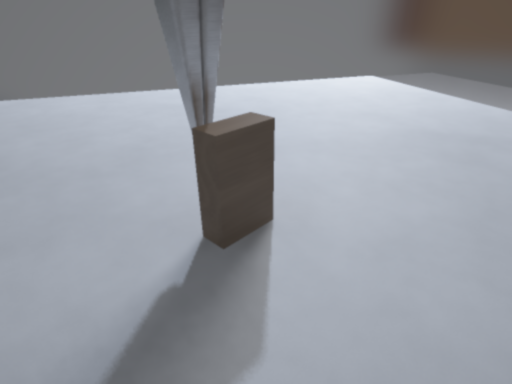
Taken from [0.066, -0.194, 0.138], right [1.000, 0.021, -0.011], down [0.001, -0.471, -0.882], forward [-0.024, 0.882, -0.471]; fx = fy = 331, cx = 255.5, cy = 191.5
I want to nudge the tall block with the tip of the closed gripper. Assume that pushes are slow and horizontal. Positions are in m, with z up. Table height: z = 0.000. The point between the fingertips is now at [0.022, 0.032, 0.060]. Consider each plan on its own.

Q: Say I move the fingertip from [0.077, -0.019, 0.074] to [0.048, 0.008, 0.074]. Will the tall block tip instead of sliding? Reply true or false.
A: true

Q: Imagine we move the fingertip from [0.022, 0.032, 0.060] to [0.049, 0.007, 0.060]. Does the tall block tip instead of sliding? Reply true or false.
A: true
